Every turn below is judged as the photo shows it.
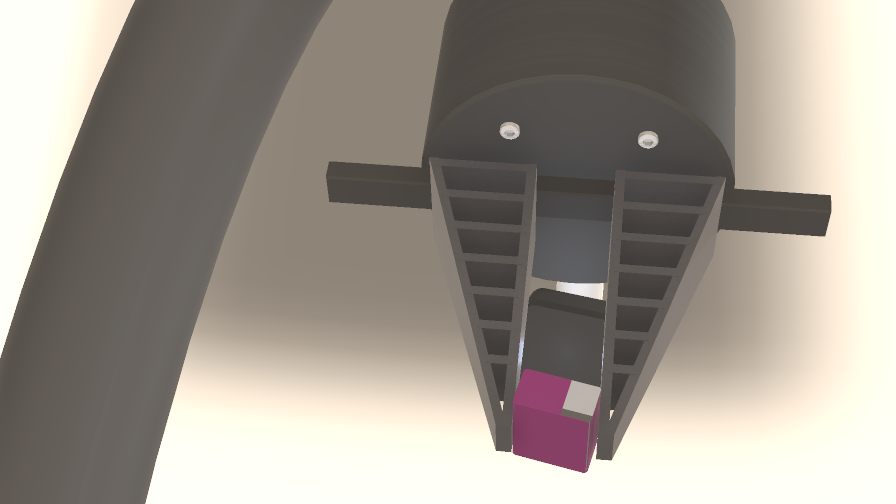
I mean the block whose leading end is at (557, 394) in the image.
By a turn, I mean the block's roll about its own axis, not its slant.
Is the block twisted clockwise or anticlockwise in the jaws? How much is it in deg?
Clockwise, 12°
